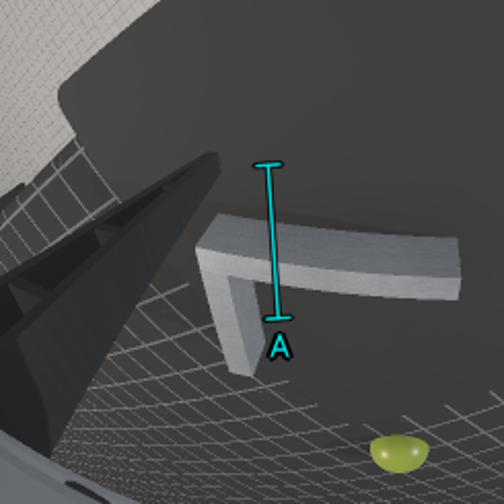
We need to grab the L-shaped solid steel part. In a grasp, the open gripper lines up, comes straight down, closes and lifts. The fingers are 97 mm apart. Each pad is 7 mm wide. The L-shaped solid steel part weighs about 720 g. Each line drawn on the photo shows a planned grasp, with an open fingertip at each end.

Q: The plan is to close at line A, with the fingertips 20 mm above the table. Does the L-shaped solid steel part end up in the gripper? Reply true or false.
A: true
